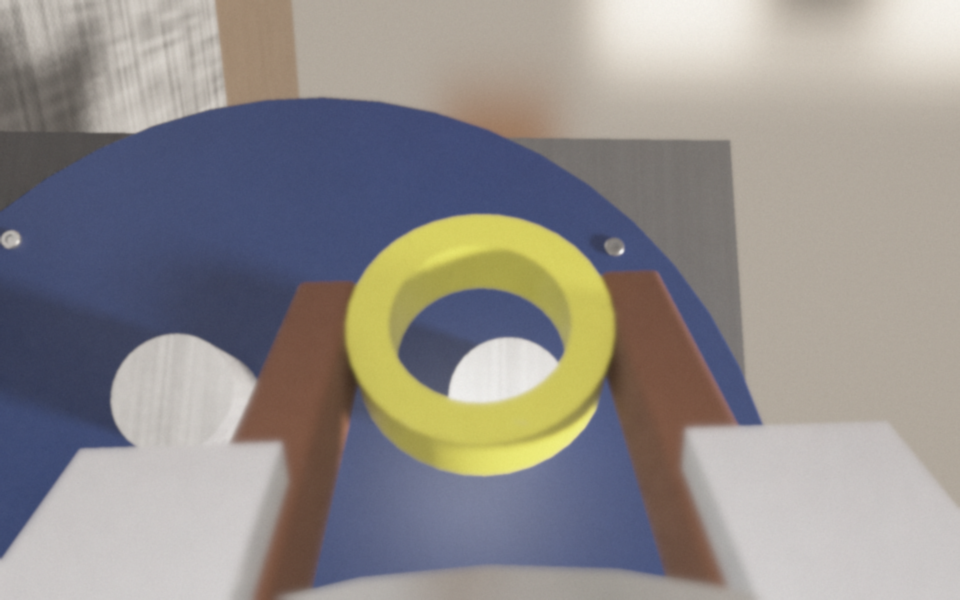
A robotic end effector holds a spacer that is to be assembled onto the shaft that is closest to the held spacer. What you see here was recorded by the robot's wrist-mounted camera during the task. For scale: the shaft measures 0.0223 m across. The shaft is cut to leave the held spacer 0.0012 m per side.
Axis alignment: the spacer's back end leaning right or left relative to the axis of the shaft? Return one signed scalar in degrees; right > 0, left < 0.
-1
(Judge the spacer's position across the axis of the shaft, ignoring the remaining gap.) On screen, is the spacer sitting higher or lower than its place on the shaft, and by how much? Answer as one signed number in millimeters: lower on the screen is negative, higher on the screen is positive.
+2 mm
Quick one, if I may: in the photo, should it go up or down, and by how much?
Down, 2 mm
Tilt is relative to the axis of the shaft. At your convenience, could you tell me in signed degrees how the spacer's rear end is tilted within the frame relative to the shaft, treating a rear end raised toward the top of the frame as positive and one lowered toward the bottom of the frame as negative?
+20°
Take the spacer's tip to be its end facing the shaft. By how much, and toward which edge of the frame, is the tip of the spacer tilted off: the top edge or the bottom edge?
20° toward the bottom edge
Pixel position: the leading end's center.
(481, 358)
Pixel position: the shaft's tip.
(509, 397)
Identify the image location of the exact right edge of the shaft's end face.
(569, 397)
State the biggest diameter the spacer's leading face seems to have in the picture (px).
247
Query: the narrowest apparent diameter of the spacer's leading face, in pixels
216
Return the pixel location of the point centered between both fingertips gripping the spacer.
(479, 312)
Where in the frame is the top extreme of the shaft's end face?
(508, 337)
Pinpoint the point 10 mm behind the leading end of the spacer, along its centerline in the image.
(479, 322)
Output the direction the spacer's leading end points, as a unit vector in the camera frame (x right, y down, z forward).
[0.02, 0.54, 0.84]
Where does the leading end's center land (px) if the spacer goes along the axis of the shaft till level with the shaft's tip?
(479, 386)
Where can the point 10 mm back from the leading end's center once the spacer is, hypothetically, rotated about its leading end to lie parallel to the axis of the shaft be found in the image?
(481, 346)
